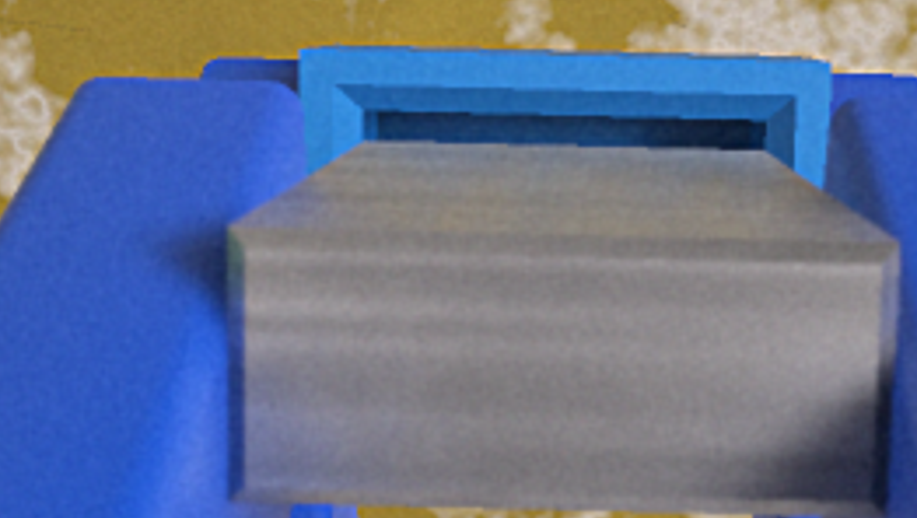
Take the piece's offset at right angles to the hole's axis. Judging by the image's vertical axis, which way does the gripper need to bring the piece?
Down
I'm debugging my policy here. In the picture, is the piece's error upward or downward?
Upward
